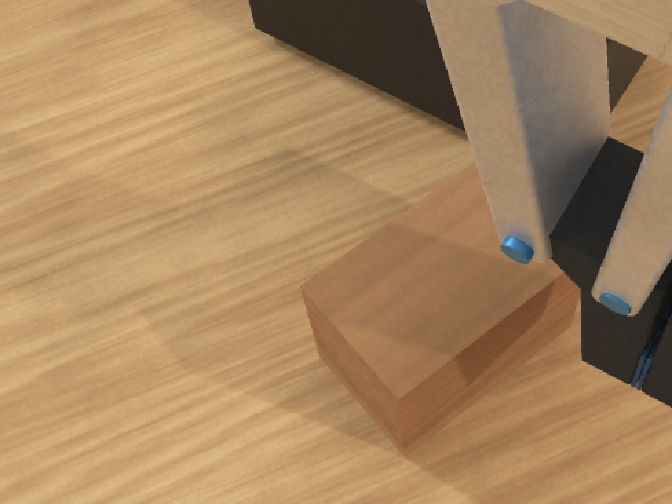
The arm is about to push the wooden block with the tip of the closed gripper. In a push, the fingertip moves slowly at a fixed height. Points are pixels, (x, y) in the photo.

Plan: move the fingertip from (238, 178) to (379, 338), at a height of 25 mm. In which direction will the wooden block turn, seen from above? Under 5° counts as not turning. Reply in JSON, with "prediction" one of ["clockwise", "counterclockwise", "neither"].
{"prediction": "counterclockwise"}
